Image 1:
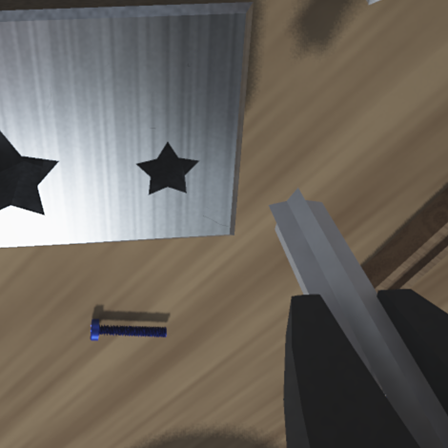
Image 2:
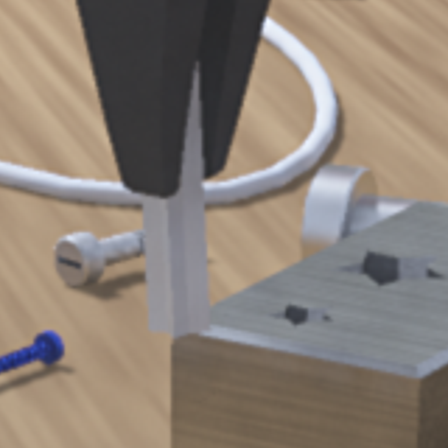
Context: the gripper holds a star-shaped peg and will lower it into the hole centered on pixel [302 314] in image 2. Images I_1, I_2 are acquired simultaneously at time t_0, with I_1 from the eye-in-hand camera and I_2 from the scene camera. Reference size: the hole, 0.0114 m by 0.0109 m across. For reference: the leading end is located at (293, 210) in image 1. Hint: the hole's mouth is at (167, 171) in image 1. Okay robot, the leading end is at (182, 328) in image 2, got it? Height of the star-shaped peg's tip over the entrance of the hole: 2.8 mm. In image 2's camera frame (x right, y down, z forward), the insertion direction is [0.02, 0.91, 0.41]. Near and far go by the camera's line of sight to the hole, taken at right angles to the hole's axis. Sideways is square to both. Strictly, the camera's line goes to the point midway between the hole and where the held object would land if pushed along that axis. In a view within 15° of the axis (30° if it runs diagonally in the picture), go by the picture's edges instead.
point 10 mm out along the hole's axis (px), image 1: (174, 201)
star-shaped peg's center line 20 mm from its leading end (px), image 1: (336, 292)
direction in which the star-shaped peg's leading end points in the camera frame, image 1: [-0.07, -0.53, 0.84]
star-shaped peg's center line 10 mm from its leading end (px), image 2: (179, 266)
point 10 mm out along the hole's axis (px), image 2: (303, 254)
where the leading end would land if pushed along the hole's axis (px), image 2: (182, 345)
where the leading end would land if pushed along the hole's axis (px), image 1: (289, 202)
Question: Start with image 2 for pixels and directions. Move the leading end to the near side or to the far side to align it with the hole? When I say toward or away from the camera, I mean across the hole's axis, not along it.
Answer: far side
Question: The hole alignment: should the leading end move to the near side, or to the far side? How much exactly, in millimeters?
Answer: 15.4 mm to the far side
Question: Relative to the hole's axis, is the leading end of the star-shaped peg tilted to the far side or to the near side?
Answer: near side
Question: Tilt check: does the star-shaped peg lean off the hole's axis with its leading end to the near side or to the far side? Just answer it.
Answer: near side
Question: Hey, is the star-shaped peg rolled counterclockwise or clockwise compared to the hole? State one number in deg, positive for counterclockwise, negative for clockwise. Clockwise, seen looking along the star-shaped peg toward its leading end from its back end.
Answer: 0.0
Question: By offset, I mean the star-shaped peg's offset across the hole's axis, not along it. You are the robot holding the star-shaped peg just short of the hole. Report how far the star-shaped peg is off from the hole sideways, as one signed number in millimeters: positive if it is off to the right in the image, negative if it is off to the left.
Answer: -18.8 mm
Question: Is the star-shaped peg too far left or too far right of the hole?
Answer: left
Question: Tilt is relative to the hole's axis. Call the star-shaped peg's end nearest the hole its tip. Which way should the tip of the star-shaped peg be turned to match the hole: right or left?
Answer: Left
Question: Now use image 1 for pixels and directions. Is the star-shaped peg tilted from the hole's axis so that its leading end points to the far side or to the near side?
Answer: near side
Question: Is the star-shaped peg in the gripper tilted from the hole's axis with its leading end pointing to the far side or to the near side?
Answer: near side
